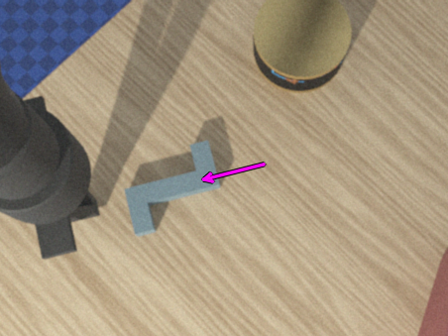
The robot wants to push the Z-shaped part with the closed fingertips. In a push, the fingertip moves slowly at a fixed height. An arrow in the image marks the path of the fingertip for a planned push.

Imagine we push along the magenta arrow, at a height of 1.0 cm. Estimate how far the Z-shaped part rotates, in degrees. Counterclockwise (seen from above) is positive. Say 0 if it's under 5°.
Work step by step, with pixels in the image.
The push goes from (263, 164) to (204, 179).
In the image, it goes mostly left.
The center of mass is at (172, 188).
The push's line passes through the center of mass.
Pushing left, through the center of mass, slides it with almost no turn.
Answer: 0
